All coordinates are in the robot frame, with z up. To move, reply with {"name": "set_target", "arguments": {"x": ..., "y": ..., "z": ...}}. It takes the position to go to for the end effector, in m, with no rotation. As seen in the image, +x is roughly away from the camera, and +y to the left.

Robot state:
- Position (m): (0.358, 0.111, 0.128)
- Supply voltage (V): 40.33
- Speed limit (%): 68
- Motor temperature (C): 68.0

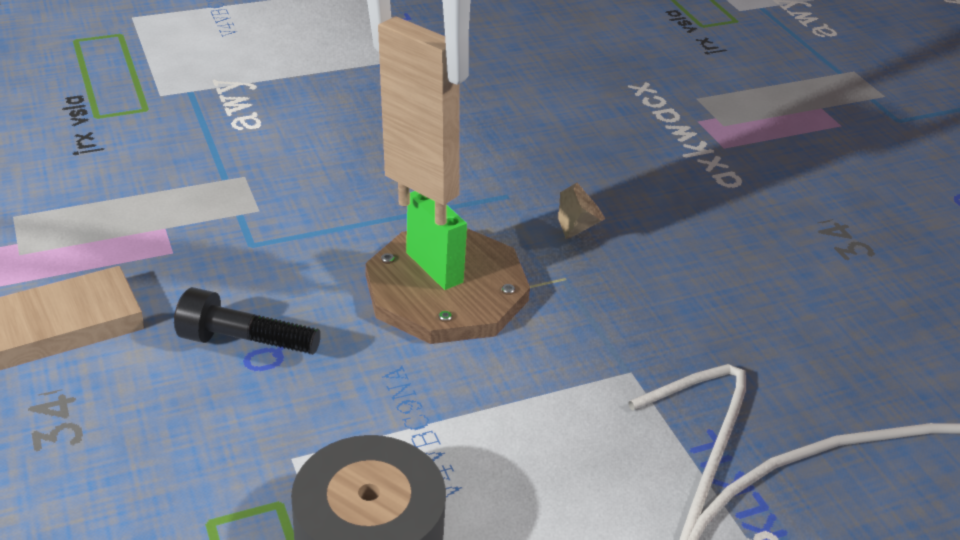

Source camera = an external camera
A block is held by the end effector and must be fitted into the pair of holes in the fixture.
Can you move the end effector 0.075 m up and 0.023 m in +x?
{"name": "set_target", "arguments": {"x": 0.381, "y": 0.111, "z": 0.203}}
